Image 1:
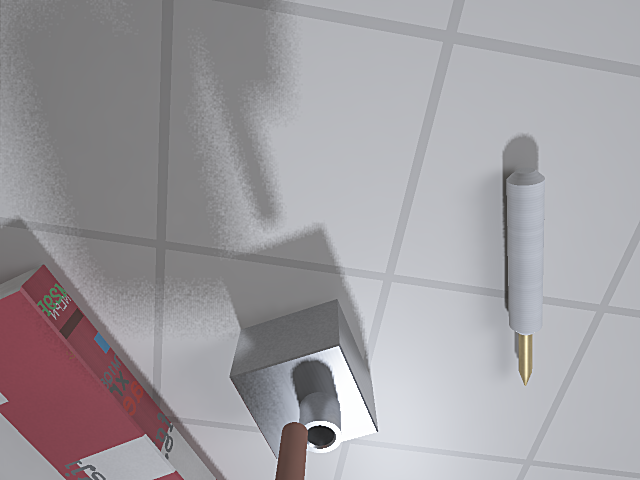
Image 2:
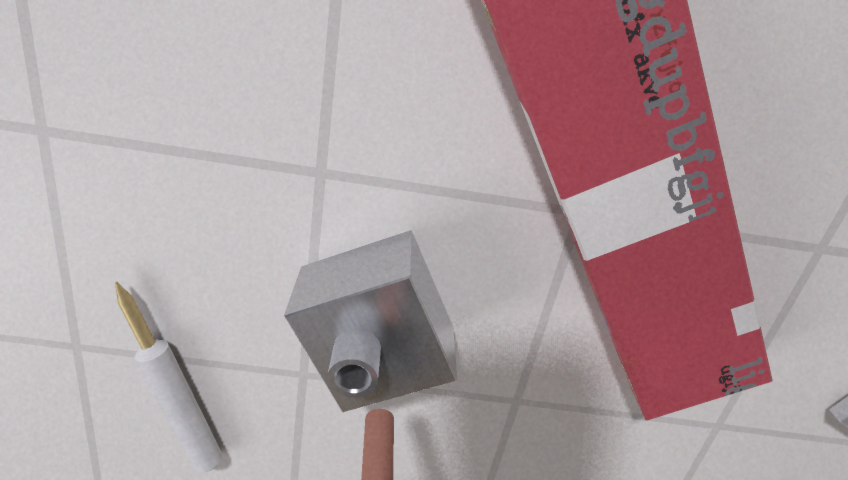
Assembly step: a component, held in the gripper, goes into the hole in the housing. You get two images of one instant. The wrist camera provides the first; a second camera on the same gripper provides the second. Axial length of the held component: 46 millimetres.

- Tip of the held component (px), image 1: (294, 432)
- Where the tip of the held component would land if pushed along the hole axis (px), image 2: (381, 401)

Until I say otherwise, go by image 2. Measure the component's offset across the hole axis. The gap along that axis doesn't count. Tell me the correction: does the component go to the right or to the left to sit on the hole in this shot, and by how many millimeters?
To the left, 6.0 millimeters

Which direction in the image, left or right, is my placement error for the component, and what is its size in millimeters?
Right, 6.0 mm
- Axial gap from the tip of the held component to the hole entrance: 4.4 mm

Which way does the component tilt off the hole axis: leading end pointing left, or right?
Left

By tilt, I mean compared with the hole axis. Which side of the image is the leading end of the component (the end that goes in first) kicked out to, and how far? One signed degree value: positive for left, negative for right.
2.1°
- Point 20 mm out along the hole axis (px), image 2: (339, 465)
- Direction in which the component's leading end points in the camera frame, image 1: [0.03, -0.38, 0.93]
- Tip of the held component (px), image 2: (379, 418)
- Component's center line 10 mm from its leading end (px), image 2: (377, 464)

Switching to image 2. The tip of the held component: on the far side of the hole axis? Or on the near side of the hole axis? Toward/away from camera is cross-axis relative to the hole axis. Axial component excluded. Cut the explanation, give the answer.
Far side

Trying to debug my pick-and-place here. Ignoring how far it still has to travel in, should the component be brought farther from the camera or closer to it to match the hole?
Closer

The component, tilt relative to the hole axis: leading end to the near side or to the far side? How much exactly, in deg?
4.0 degrees to the near side

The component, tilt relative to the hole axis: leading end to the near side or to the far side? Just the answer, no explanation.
Near side
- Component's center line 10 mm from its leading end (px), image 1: (291, 468)
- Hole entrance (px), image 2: (352, 378)
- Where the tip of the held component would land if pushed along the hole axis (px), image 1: (295, 417)
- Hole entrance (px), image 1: (320, 437)

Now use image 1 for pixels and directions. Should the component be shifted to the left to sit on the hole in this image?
No
